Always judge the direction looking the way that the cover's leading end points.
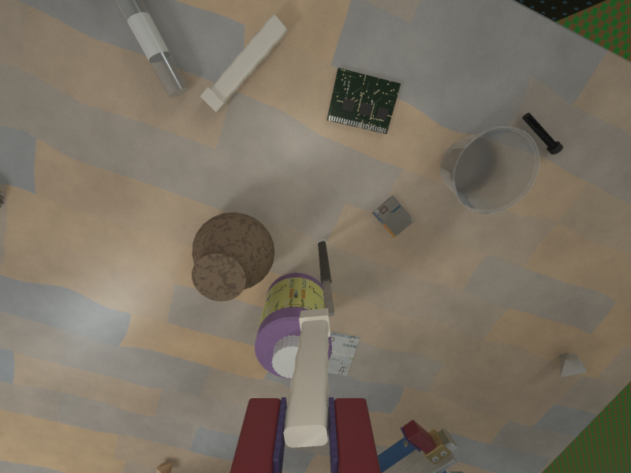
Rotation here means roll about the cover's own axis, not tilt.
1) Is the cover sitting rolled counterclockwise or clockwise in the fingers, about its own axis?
Counterclockwise
